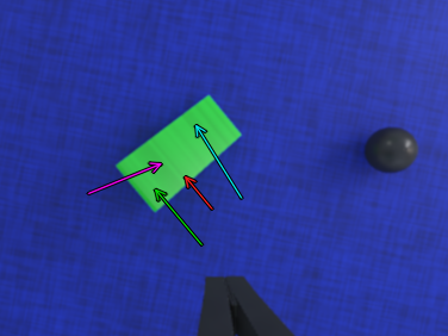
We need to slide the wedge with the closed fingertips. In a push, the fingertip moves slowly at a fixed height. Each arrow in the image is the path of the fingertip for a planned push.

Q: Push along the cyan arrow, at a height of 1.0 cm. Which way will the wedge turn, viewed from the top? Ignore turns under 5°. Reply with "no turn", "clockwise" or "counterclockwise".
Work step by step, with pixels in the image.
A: The push goes from (241, 198) to (196, 125).
In the image, it goes mostly up.
The center of mass is at (170, 160).
The push's line passes right of the center of mass.
Pushing up, right of the center of mass, turns it counterclockwise.
Answer: counterclockwise
